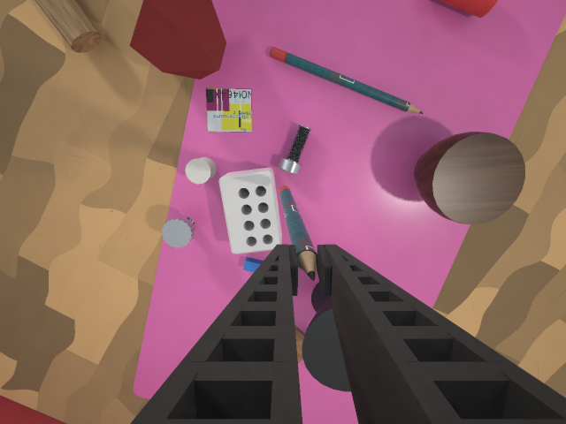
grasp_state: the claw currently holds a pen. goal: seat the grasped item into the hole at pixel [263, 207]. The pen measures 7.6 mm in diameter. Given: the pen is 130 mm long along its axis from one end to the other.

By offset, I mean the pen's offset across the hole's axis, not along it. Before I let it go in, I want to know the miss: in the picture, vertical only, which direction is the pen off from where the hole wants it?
Up
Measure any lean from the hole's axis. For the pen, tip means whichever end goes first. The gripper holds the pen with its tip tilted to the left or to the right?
The tip is tilted to the left.
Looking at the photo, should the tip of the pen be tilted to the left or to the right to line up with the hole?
To the right.
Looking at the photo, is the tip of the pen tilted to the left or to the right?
To the left.
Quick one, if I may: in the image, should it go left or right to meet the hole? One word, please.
left
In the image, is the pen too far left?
No
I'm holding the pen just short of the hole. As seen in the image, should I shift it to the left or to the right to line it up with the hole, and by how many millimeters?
To the left, 16 mm
